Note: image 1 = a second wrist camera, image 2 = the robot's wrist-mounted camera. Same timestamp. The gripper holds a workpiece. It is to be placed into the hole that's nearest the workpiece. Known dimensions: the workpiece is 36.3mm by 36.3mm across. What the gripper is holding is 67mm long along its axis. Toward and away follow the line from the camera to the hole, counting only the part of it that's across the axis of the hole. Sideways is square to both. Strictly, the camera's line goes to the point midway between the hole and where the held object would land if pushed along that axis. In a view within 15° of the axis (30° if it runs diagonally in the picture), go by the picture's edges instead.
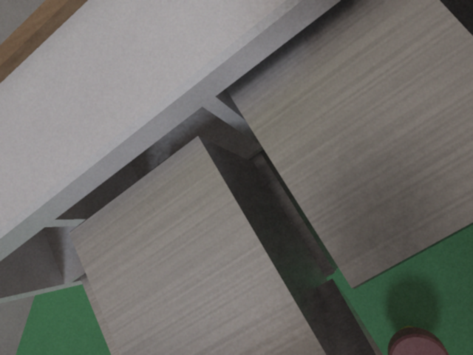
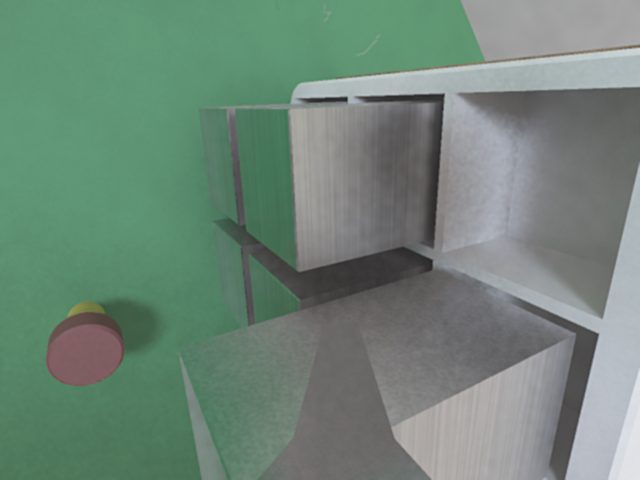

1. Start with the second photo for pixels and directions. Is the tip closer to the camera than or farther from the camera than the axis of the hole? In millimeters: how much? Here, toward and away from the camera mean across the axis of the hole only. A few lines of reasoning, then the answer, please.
The second photo: tip at [487, 362], hole at [495, 365]
The first photo: tip at [173, 191], hole at [174, 177]
Let g be the gap along the axis, d the offset away from the second photo's camera, and s the offset downward in the second photo
s ≈ -1.4 mm
In the second photo it looks 1.2 mm out along the axis: 0.73 g + 0.68 d + 0.01 s = 1.2
In the first photo it looks -1.9 mm across the axis (right is positive): 0.96 d + 0.29 s = -1.9
Solving: g = 3.1 mm, d = -1.6 mm
=> 1.6 mm closer

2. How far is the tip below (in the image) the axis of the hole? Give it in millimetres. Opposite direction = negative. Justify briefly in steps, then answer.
Tip at [487, 362], hole at [495, 365]
Gap along the axis ≈ 3.1 mm
Pushed straight in, it lands at [496, 358]
Its miss has a component of 6.3 px up in the image
Scale that way ≈ 4.49 px/mm
Offset = 6.3 / 4.49 = 1.4 mm
=> -1.4
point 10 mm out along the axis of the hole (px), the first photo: [192, 210]
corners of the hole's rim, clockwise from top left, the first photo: [54, 219], [202, 106], [262, 146], [158, 218]
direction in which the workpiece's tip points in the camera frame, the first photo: [-0.49, -0.82, 0.28]
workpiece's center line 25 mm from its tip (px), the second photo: [408, 400]
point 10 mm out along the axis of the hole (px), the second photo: [467, 379]
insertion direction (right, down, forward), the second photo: [0.88, -0.19, 0.45]
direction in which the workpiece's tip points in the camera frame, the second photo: [0.87, -0.19, 0.45]
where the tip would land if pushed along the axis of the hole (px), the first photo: [168, 181]
